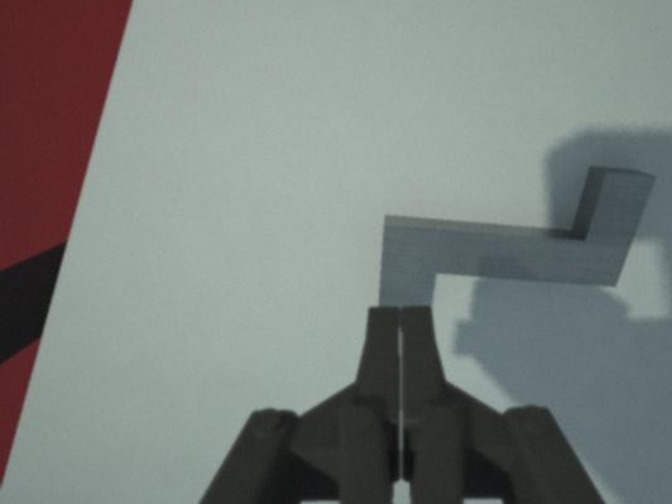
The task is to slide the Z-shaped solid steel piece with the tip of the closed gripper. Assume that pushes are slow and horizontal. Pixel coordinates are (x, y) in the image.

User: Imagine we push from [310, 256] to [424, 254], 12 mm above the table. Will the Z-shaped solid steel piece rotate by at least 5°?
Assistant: No
